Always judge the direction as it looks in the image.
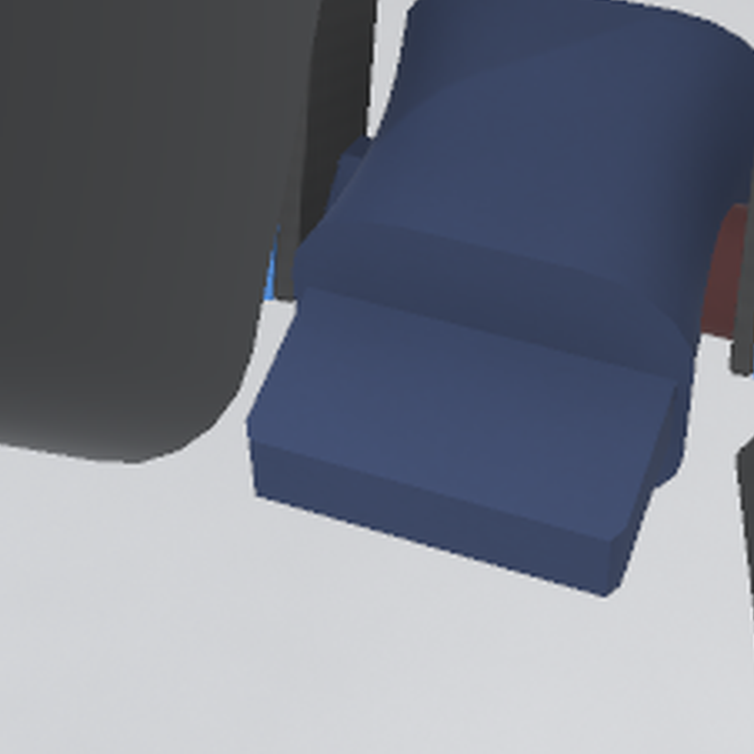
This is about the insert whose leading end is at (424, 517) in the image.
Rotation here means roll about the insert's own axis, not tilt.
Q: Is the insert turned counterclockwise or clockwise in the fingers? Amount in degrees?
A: Clockwise, 7°

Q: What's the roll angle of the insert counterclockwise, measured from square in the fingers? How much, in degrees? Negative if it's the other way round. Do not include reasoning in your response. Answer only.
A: -7
